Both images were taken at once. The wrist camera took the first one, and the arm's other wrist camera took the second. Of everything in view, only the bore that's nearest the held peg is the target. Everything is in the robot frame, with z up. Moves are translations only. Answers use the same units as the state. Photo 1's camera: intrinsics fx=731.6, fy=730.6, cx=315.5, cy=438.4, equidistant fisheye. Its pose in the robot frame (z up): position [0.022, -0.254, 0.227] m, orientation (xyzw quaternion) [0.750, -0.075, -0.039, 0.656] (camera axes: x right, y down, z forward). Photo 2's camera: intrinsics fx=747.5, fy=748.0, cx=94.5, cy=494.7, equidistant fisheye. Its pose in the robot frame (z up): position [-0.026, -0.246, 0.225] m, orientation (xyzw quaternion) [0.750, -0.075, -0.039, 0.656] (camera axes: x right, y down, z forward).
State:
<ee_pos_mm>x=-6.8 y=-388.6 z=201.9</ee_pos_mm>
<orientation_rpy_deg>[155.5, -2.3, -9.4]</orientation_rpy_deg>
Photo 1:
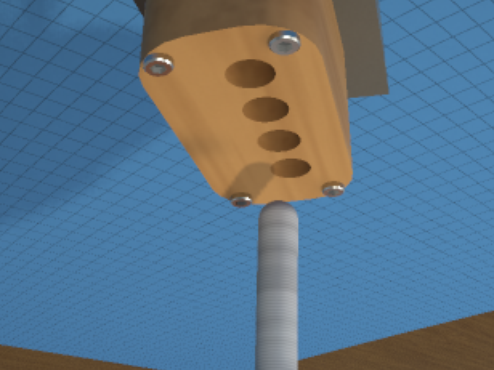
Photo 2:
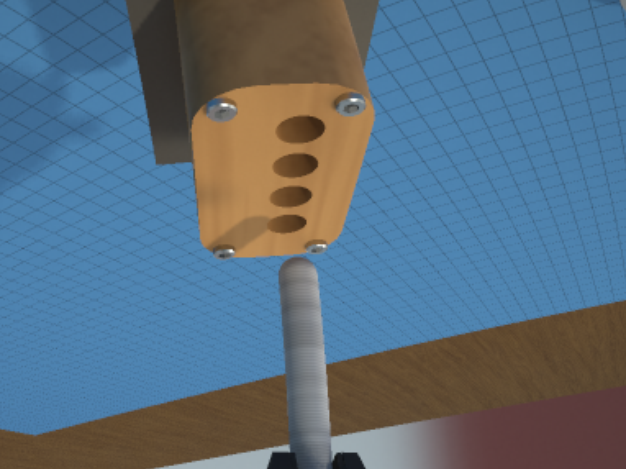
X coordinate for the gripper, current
-6.8

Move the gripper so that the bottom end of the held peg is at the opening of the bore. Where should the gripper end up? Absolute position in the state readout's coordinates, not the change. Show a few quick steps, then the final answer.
Now at x=-6.8 y=-388.6 z=201.9
Move by x=0.7 y=1.2 z=-14.3
x: -6.8 + 0.7 = -6.1
y: -388.6 + 1.2 = -387.4
z: 201.9 - 14.3 = 187.6
Answer: x=-6.1 y=-387.4 z=187.6

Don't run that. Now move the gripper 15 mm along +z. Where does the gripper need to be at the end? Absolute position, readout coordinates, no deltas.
x=-6.8 y=-388.6 z=216.9
